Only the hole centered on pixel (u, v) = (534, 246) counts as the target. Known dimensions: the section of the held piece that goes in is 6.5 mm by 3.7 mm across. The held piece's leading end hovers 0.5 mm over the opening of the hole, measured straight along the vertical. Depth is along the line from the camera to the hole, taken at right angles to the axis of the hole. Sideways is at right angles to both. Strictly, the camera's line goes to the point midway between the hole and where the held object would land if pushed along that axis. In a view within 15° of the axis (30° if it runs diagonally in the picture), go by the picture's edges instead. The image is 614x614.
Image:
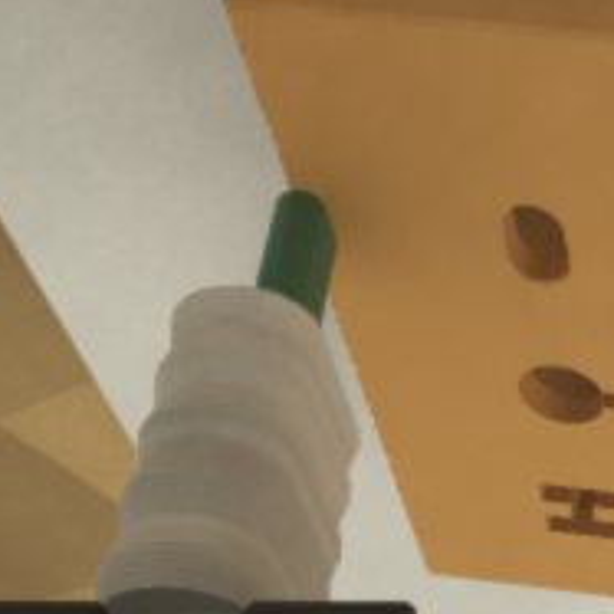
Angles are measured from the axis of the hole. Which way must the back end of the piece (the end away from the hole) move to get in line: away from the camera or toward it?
Away from the camera
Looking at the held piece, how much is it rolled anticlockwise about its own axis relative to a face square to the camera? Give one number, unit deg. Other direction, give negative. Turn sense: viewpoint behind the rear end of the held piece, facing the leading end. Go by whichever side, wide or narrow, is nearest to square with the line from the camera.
24
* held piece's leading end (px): (307, 223)
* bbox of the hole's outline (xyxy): [500, 207, 567, 283]
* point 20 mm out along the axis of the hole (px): (461, 461)
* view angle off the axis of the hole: 47°
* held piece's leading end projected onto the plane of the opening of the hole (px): (309, 218)
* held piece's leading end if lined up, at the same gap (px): (533, 251)
